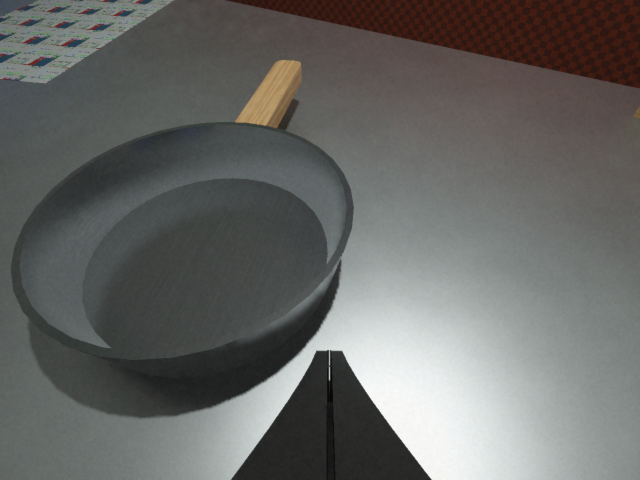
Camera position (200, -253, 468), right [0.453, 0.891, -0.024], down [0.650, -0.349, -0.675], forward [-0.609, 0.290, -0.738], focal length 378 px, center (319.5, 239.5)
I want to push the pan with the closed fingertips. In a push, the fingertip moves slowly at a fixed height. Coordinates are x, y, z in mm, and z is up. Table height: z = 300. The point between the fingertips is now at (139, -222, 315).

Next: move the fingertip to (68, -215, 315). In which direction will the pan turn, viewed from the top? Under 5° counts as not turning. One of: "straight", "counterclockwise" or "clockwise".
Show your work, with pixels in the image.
The push goes from (329, 366) to (279, 247).
In the image, it goes mostly up.
The center of mass is at (210, 232).
The push's line passes right of the center of mass.
Pushing up, right of the center of mass, turns it counterclockwise.
Answer: counterclockwise
